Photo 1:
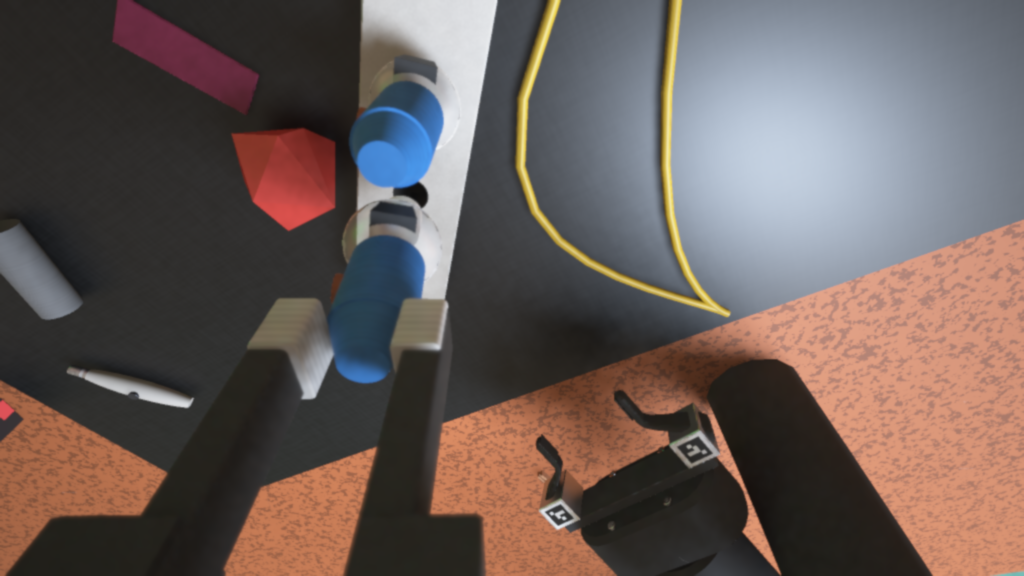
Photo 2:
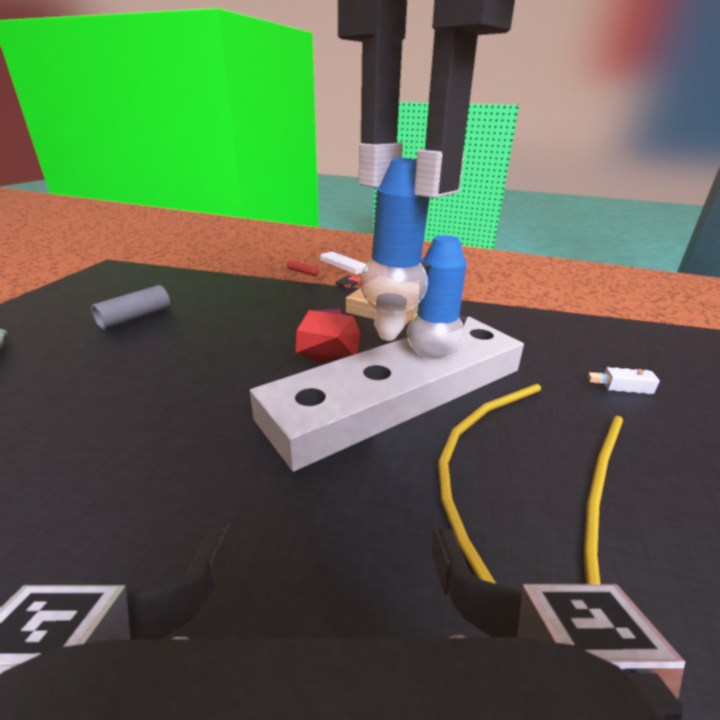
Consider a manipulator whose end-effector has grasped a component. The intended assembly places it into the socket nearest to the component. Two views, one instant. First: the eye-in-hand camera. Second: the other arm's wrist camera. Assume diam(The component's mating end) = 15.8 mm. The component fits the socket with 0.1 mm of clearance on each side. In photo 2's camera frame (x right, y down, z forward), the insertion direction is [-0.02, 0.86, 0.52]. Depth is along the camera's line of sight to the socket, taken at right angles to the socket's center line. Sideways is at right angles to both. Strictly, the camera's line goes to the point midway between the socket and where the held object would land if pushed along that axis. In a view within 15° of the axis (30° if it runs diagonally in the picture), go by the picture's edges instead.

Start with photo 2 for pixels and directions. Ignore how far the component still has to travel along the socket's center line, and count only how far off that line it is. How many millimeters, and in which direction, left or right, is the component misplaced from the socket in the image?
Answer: 5 mm, right
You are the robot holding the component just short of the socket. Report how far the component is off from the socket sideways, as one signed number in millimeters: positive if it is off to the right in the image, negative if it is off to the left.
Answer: +5 mm
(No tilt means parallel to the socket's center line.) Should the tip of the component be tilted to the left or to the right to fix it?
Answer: The tip should be tilted to the right.
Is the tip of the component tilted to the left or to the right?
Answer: The tip is tilted to the left.
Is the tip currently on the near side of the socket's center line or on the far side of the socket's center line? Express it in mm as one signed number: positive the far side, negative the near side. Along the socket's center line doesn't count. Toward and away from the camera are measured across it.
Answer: +3
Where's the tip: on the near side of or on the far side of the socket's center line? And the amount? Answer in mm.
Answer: 3 mm to the far side
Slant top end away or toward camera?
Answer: away
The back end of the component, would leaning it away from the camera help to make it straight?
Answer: Yes
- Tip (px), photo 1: [404, 205]
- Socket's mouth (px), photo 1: [410, 195]
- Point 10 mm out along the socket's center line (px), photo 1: [406, 205]
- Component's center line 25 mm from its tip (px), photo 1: [396, 237]
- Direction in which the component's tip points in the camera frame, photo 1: [-0.07, -0.60, 0.80]
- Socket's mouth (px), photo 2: [377, 372]
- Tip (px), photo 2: [387, 336]
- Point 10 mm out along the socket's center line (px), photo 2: [377, 357]
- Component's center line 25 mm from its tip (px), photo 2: [392, 294]
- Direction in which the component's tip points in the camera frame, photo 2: [-0.06, 0.83, 0.55]
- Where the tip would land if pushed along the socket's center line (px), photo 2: [385, 369]
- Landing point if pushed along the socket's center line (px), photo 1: [412, 183]
